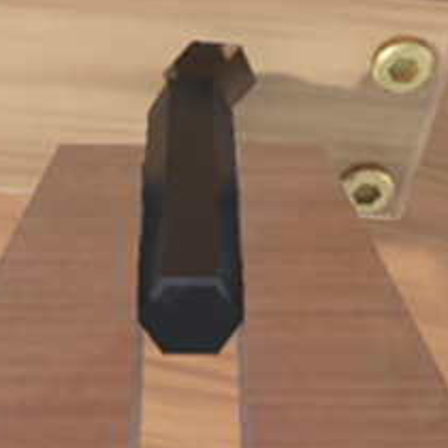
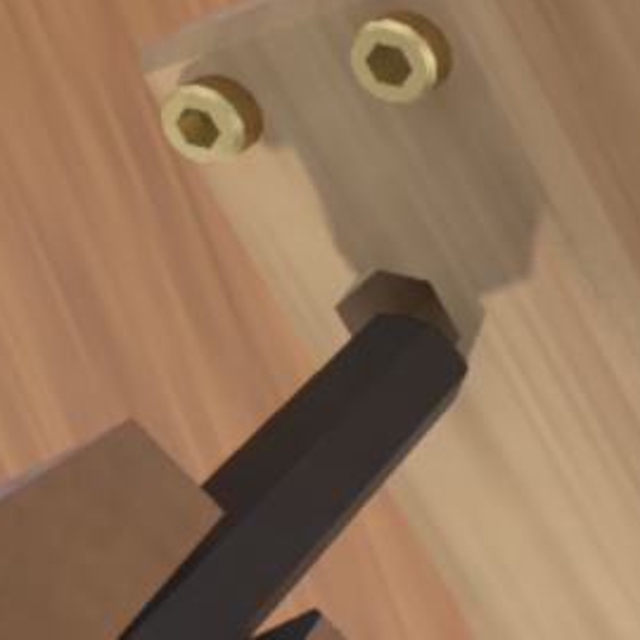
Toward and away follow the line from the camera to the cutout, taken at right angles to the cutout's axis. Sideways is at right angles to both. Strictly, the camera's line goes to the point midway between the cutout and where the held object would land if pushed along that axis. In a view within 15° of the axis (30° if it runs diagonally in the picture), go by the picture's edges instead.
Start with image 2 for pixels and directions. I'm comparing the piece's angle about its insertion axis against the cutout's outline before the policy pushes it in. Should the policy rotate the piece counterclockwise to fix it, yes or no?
No.
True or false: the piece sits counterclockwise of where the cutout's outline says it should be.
True.
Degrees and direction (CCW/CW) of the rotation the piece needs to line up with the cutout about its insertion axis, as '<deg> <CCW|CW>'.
8 CW
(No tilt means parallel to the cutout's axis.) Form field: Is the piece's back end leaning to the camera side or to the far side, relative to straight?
The back end leans 10° to the far side.
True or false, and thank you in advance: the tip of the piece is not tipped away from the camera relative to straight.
True
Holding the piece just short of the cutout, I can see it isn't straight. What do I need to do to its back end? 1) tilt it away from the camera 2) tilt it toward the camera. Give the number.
2
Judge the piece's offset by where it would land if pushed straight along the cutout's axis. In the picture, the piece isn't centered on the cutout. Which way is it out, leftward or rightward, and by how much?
Rightward, 2 mm
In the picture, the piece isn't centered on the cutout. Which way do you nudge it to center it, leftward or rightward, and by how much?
Leftward, 2 mm
